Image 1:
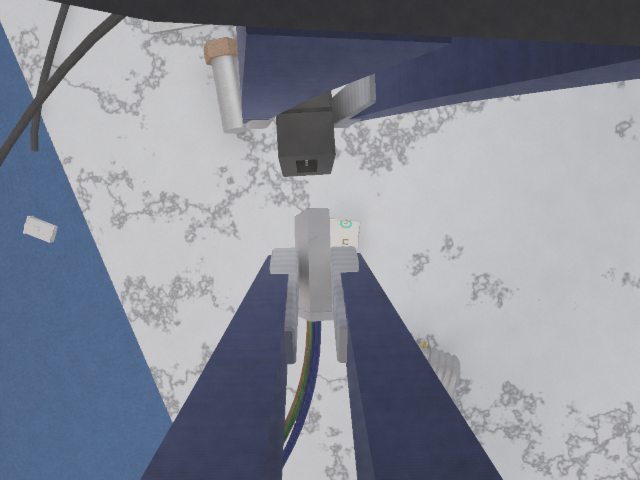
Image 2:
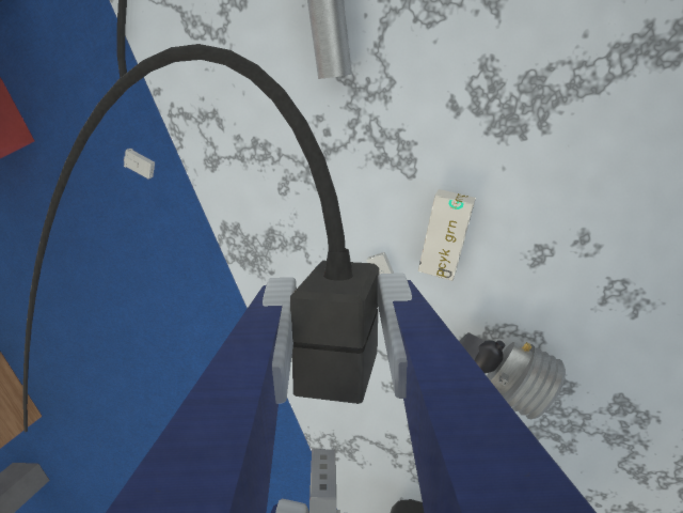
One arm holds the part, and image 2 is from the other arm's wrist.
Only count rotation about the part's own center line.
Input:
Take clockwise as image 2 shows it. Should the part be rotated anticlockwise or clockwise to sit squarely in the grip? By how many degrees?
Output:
Clockwise, 15°
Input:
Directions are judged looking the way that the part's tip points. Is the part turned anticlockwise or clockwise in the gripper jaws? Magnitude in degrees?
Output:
Clockwise, 15°
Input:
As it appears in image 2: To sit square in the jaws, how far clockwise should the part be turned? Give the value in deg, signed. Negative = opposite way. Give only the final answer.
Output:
15
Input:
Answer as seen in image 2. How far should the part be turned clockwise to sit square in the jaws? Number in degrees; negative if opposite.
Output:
15
